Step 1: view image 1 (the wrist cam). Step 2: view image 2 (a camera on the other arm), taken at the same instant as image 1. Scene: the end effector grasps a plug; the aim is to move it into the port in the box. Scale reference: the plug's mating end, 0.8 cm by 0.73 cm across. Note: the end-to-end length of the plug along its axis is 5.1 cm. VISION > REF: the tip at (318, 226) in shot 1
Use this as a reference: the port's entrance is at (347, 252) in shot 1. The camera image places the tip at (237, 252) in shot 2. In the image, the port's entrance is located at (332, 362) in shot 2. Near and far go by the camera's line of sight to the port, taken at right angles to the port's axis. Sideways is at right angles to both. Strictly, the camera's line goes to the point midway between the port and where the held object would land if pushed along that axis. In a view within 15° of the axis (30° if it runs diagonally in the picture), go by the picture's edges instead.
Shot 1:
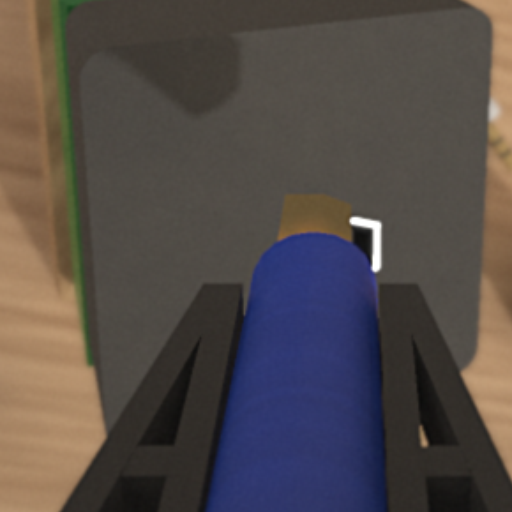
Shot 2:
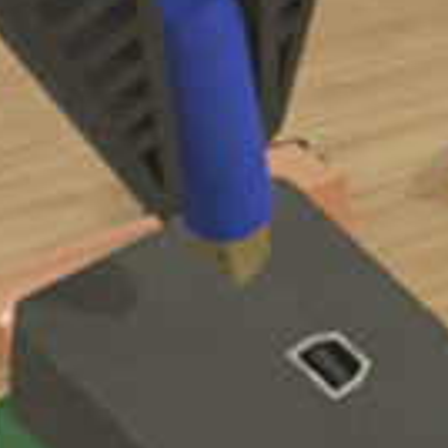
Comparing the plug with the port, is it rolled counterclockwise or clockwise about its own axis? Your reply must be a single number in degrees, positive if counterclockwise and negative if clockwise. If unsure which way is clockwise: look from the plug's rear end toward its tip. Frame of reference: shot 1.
0
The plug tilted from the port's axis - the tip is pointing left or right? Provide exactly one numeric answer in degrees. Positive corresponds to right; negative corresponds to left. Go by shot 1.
17
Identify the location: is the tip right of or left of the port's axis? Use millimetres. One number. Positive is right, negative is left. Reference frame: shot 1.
-1
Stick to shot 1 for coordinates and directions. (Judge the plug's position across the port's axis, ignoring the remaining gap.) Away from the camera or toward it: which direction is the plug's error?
Toward the camera.
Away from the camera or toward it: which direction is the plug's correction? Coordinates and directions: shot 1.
Away from the camera.
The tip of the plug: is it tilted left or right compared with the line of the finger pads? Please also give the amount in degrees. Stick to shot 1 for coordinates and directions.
0°
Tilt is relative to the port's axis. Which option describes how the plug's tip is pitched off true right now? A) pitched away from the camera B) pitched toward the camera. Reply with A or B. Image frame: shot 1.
A
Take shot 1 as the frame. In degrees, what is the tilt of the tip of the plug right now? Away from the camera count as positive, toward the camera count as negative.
+13°
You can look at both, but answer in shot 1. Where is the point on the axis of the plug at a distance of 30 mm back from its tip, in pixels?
(305, 407)
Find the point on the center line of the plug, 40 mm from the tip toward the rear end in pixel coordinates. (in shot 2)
(188, 54)
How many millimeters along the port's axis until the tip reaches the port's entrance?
15 mm
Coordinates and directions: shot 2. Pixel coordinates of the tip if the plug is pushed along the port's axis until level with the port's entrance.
(219, 325)
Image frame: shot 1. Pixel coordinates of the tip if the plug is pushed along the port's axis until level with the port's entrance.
(278, 167)
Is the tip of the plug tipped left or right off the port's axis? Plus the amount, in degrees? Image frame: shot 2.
right, 13°
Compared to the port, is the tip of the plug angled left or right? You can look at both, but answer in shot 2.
Right.
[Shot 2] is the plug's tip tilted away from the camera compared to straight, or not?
yes
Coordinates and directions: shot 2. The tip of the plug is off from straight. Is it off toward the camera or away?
away
